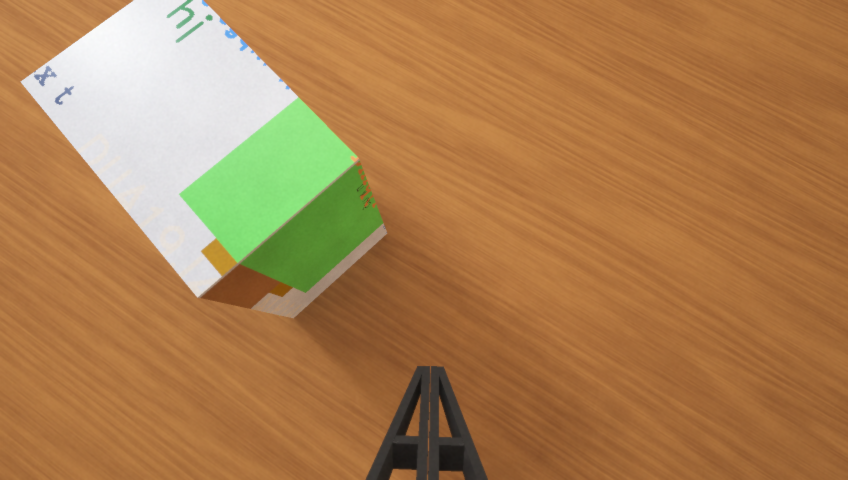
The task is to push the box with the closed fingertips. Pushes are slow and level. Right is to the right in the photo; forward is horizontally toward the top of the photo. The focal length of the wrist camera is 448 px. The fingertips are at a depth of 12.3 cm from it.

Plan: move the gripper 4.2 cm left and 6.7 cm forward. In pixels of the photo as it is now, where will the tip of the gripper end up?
[294, 150]

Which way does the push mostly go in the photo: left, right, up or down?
up

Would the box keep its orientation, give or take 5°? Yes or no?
No

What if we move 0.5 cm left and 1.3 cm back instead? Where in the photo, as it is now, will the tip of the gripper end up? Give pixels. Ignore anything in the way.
[410, 423]
